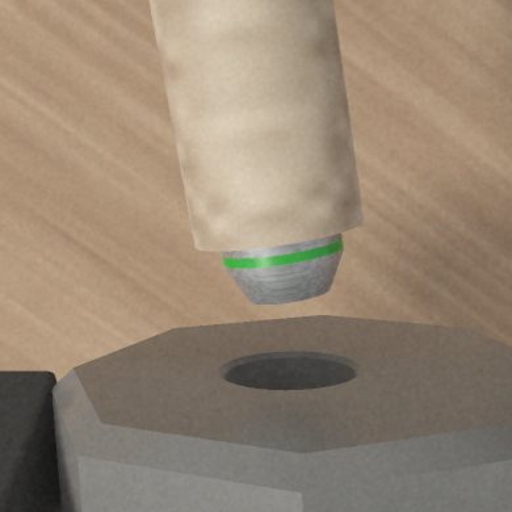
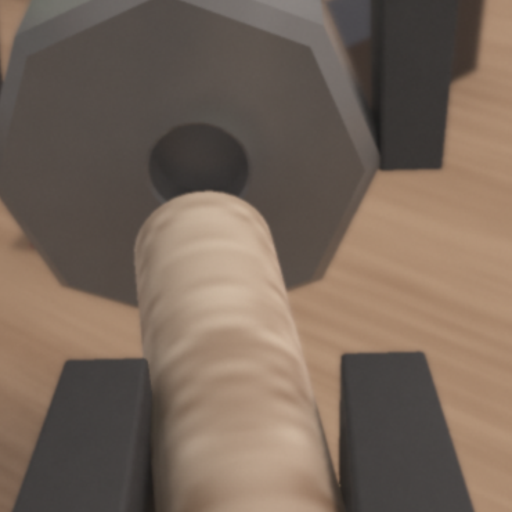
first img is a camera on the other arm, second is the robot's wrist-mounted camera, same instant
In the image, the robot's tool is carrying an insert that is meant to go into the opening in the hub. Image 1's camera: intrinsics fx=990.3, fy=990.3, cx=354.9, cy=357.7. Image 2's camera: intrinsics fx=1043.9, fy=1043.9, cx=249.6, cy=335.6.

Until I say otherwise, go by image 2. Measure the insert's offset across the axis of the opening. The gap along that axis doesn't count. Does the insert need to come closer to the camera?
Yes.

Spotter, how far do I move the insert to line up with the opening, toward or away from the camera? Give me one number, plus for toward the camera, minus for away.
+4.1 mm

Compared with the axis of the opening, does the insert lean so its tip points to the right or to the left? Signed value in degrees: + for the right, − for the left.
-8

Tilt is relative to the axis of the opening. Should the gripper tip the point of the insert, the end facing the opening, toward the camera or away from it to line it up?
Toward the camera

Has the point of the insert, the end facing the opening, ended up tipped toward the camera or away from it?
Away from it
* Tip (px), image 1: (290, 294)
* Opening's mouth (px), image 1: (290, 369)
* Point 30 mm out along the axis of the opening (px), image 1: (285, 77)
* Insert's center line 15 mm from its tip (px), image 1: (267, 155)
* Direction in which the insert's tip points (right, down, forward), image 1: [0.14, 0.95, 0.26]
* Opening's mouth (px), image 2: (198, 171)
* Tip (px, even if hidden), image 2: (199, 225)
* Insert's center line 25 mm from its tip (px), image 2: (218, 336)
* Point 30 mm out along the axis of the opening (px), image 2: (185, 299)
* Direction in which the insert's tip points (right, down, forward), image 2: [-0.13, -0.61, 0.78]
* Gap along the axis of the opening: 7.3 mm
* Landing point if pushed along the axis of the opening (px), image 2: (201, 197)
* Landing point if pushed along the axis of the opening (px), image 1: (291, 359)
